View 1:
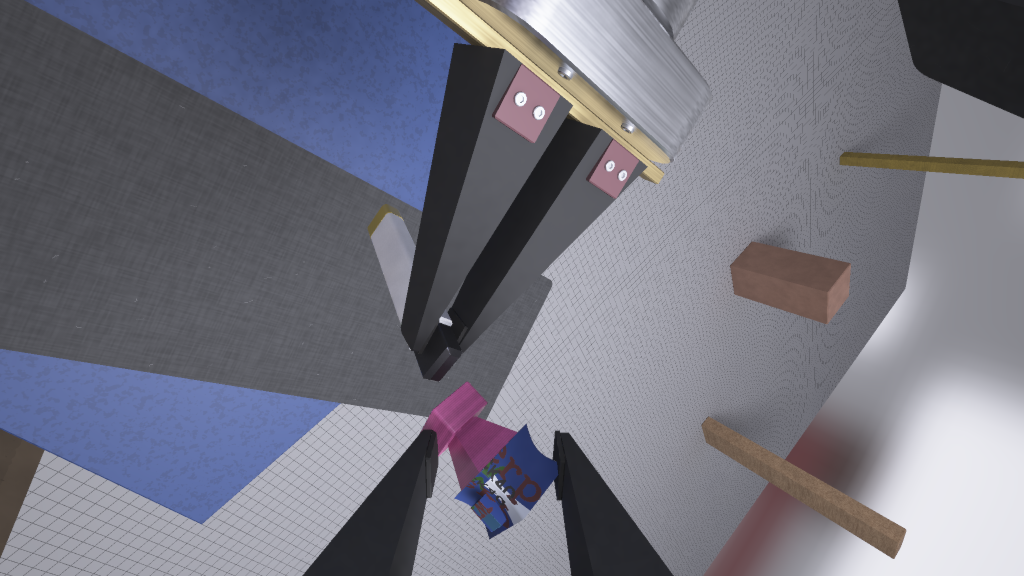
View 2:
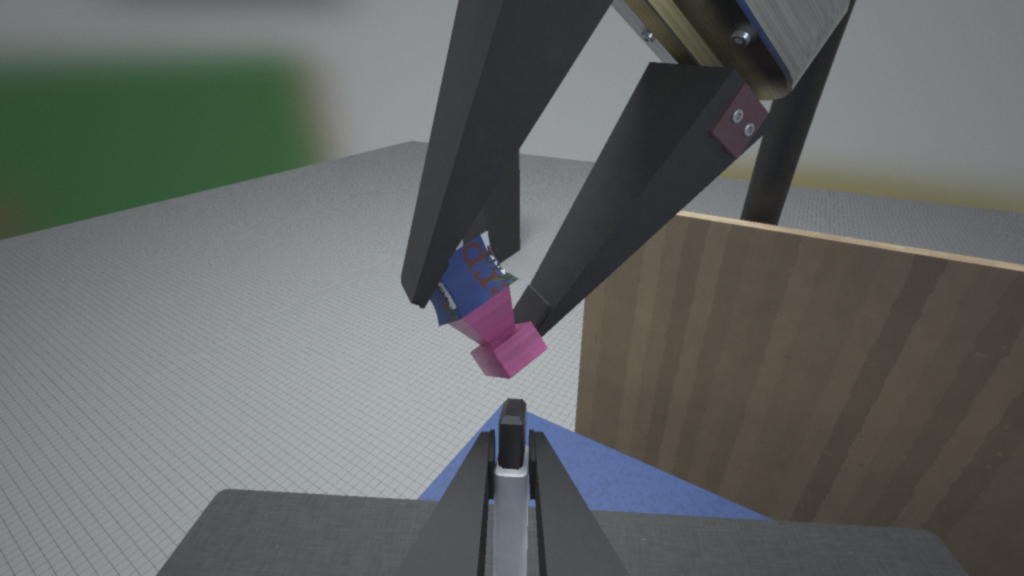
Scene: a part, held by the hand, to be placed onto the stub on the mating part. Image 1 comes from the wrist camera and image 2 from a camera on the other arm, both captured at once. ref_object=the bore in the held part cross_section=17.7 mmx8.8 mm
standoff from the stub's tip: 12.9 mm
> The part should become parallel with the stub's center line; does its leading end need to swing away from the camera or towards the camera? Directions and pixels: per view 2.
away
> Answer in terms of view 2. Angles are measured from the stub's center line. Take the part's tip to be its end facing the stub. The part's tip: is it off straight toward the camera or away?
Toward, by 4°.
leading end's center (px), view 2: (515, 362)
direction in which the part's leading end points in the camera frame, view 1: [-0.70, -0.68, 0.22]
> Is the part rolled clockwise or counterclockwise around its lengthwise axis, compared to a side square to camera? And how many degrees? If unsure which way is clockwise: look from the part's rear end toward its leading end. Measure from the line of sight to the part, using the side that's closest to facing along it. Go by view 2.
counterclockwise, 17 degrees
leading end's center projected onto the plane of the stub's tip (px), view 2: (514, 396)
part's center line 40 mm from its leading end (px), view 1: (518, 493)
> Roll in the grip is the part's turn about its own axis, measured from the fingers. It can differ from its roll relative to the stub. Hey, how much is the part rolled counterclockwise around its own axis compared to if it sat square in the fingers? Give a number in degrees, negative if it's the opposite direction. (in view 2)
-27
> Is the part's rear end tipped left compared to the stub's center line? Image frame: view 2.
yes
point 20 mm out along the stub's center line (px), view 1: (460, 408)
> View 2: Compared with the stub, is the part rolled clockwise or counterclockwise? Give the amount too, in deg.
counterclockwise, 32 degrees
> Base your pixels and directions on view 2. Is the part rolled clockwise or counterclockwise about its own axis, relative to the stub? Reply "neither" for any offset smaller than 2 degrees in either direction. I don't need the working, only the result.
counterclockwise
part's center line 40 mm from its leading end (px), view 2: (453, 269)
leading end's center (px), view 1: (442, 409)
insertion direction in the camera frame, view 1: [-0.40, -0.57, 0.72]
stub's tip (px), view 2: (513, 406)
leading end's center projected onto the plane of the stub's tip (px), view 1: (432, 383)
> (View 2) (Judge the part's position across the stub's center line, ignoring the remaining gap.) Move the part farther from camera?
No
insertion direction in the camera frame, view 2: [-0.01, 0.98, 0.18]
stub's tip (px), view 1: (444, 368)
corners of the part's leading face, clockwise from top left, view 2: (484, 376), (519, 348), (549, 347), (509, 379)
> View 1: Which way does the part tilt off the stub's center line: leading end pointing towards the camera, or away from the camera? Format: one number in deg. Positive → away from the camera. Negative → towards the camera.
-28
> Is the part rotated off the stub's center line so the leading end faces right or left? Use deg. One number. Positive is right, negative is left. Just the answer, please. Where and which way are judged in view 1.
-20
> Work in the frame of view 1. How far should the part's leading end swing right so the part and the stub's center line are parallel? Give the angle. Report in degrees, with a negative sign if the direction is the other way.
20
